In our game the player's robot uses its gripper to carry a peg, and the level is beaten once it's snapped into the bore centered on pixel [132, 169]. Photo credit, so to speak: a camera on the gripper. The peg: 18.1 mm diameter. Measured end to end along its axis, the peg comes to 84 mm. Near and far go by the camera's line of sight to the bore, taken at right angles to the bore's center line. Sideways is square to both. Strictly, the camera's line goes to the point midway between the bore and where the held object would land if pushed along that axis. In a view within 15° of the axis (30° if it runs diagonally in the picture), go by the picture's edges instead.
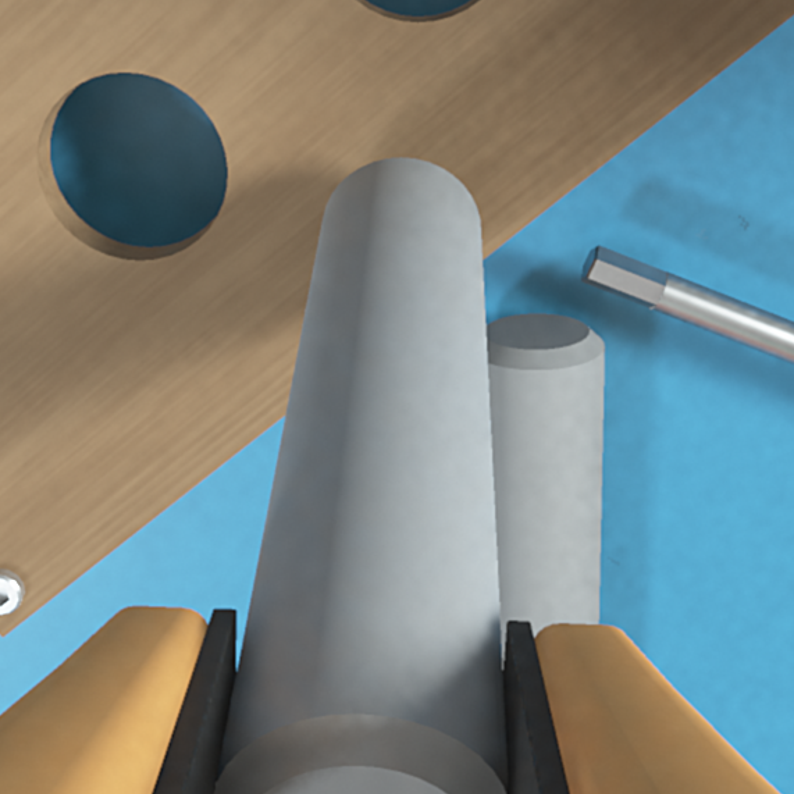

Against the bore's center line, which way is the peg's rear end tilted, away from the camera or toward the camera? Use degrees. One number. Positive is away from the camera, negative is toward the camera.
10

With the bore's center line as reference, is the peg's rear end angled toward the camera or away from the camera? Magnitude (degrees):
Away, 10°

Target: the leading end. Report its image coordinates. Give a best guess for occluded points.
(402, 224)

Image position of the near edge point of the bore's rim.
(168, 82)

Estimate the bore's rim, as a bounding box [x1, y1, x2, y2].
[37, 72, 227, 260]

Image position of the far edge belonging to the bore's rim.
(98, 251)

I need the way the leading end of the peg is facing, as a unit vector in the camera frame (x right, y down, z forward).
[0.02, -0.54, 0.84]

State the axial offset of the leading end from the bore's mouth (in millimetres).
5.7 mm

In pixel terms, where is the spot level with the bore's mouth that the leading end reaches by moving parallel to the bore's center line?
(402, 211)

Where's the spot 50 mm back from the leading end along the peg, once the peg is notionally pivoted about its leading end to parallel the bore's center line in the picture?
(394, 391)

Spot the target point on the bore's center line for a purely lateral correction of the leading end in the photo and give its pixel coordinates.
(122, 180)

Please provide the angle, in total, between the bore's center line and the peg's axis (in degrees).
11°
